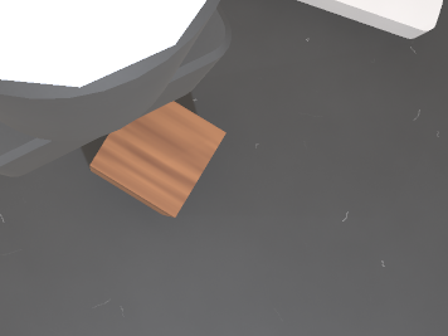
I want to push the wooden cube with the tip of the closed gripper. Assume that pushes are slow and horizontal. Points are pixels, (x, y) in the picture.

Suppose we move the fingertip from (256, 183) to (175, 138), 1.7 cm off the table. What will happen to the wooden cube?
It slides, and turns counterclockwise by about 35° (seen from above).
